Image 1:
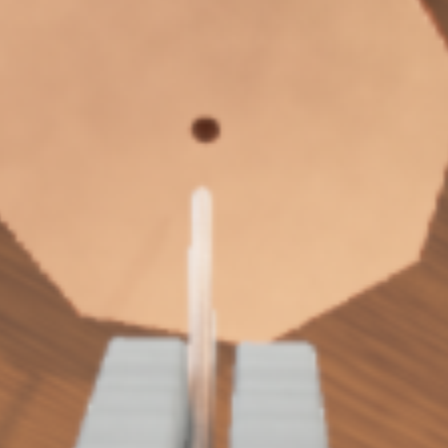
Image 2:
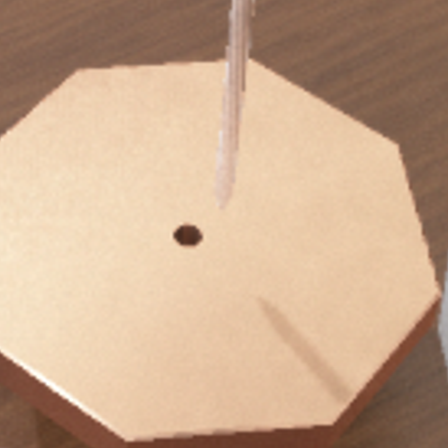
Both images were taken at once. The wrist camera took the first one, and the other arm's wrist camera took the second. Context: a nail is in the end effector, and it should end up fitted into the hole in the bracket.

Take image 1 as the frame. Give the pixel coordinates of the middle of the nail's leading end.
(202,187)

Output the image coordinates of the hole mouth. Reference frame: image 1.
(205,130)

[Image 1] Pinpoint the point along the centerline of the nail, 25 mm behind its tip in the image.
(201,284)

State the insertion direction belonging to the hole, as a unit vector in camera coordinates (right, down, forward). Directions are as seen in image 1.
[0.00, -0.51, 0.86]

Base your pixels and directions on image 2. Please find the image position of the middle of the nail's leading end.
(221,211)

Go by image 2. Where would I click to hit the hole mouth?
(188,235)

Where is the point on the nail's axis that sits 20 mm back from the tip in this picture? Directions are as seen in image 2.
(233,97)

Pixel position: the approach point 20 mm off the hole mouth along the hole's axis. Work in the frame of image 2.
(199,132)

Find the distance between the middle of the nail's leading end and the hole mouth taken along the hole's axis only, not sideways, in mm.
8

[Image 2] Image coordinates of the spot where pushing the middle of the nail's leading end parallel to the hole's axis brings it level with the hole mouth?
(216,249)

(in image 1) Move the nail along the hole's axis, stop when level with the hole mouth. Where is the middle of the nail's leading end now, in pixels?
(204,160)

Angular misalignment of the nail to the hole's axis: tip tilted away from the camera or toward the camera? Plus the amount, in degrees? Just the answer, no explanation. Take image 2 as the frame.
2° toward

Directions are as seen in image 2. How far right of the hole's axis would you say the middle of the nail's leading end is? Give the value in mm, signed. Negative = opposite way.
4

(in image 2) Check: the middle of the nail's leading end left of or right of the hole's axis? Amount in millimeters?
4 mm right

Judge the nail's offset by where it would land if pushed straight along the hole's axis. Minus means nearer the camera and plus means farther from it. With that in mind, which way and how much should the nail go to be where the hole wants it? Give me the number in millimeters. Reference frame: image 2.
+2 mm

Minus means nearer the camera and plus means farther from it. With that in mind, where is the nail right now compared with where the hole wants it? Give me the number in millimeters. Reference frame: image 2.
-2 mm

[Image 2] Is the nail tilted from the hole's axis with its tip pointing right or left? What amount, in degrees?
1° right
